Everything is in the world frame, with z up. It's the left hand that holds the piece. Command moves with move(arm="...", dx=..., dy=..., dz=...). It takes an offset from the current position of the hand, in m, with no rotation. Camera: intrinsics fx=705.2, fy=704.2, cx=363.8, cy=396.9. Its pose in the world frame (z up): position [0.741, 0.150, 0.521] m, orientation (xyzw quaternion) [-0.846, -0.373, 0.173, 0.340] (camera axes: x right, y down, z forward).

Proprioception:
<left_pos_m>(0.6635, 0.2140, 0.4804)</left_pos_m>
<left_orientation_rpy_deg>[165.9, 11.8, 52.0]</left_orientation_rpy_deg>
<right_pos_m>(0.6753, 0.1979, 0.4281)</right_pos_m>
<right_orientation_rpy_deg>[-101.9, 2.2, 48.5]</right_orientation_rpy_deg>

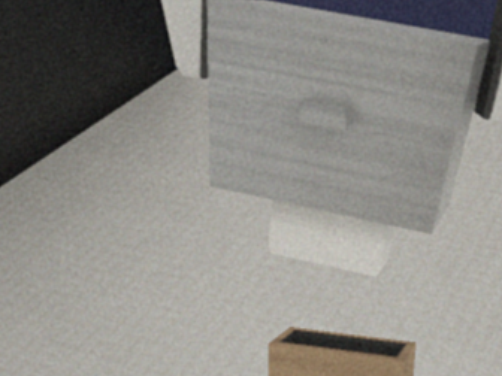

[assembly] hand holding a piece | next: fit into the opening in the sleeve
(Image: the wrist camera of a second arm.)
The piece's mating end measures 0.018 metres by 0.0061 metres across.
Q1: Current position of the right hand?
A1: (0.6753, 0.1979, 0.4281)
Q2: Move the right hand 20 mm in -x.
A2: move(arm="right", dx=-0.0200, dy=0.0000, dz=0.0000)
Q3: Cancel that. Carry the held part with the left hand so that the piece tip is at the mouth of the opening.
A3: move(arm="left", dx=0.0059, dy=-0.0027, dz=-0.0122)
